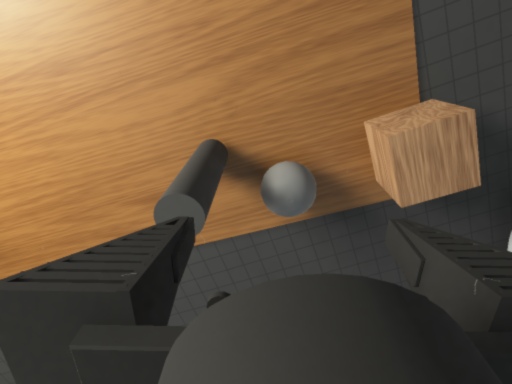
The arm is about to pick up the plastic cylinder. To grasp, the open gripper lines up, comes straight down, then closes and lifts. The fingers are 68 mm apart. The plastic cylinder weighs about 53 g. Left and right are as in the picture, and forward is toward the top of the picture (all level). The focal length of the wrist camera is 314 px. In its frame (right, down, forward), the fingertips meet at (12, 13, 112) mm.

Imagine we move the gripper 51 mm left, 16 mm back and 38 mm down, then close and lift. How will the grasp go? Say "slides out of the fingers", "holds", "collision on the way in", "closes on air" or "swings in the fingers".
closes on air

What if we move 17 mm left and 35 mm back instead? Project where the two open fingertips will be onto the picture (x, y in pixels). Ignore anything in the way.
(158, 304) and (327, 307)

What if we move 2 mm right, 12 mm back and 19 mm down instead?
(210, 231) and (370, 233)
